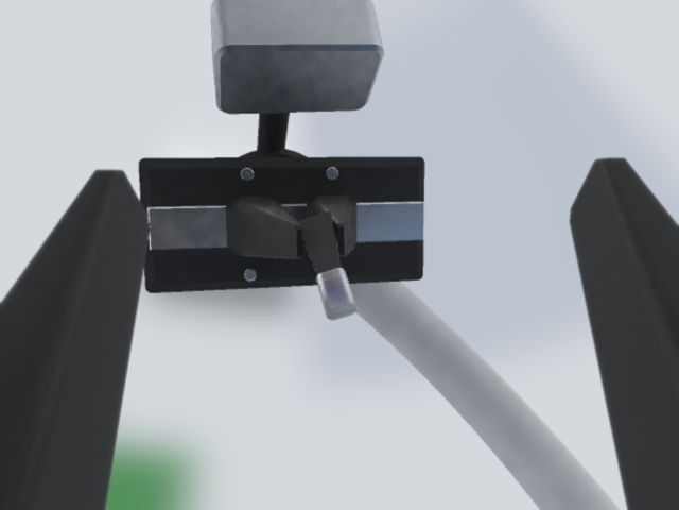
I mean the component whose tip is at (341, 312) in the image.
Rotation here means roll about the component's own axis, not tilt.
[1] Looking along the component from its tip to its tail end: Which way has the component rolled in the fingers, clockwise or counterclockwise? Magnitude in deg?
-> Counterclockwise, 19 degrees

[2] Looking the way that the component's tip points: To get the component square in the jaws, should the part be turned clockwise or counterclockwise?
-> Counterclockwise

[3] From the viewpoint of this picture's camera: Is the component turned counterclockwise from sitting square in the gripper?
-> Yes

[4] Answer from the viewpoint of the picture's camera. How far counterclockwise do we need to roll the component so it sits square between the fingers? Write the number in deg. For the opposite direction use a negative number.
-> -19
